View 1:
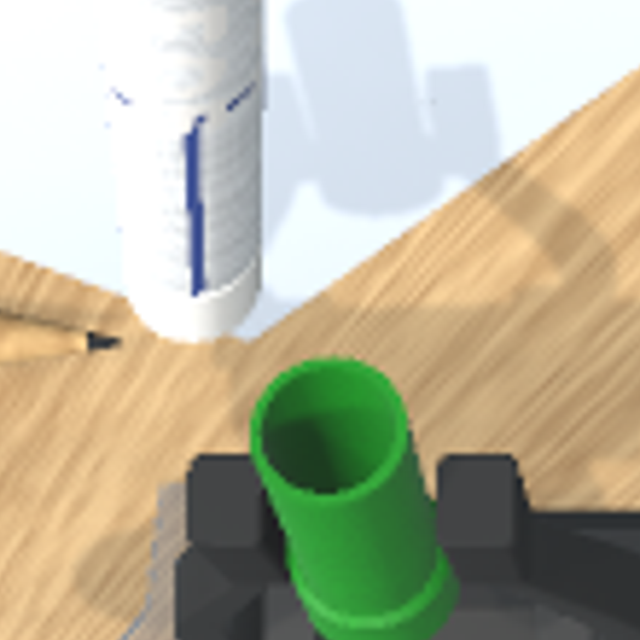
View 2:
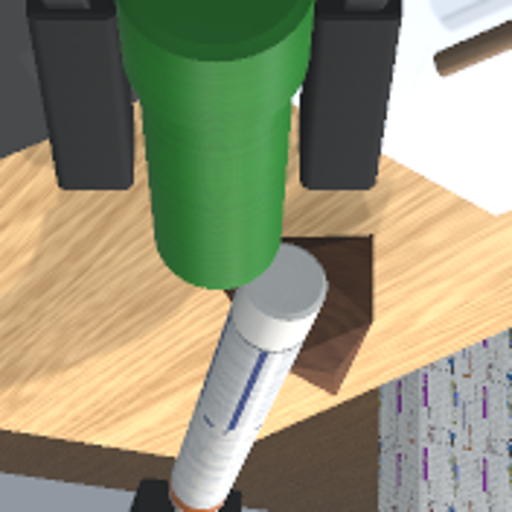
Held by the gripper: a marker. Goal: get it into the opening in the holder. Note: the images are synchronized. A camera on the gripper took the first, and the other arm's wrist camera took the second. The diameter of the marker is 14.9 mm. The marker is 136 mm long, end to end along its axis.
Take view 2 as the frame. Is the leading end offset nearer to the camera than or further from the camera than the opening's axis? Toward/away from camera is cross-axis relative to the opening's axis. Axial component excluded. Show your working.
View 2: leading end at (286, 278), opening at (217, 231)
View 1: leading end at (193, 283), opening at (328, 429)
Let g be the gap along the axis, d the offset away from view 2's camera, and s the offset to the right in view 2
s ≈ 11.3 mm
In view 2 it looks 7.9 mm out along the axis: 0.49 g - 0.87 d + 0.05 s = 7.9
In view 1 it looks 20.2 mm out along the axis: 0.4 g + 0.87 d + 0.27 s = 20.2
Solving: g = 27.5 mm, d = 7.1 mm
=> Further

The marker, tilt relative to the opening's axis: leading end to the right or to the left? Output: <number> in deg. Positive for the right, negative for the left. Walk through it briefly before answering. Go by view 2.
Leading end at (286, 278)
50 mm back along its center line: (236, 396)
If it were straight, that would be at (275, 391)
The difference has a component of 38.4 px to the left
At about 4.76 px/mm, that's 38.4 / 4.76 = 8.1 mm
Its tail end leans asin(8.1 / 50) = 9° that way, so its leading end points to the right
=> 9

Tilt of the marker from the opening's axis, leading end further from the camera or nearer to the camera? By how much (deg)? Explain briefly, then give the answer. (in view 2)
Leading end at (286, 278)
50 mm back along its center line: (236, 396)
If it were straight, that would be at (275, 391)
The difference has a component of 7.7 px nearer to the camera
At about 4.47 px/mm, that's 7.7 / 4.47 = 1.7 mm
Its tail end leans asin(1.7 / 50) = 2° that way, so its leading end points further from the camera
=> 2 degrees further
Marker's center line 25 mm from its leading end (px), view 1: (189, 183)
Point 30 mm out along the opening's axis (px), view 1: (291, 323)
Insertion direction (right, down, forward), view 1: [0.16, 0.40, 0.91]
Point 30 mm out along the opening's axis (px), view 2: (218, 320)
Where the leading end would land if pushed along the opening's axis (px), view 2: (294, 193)
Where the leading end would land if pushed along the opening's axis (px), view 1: (234, 381)
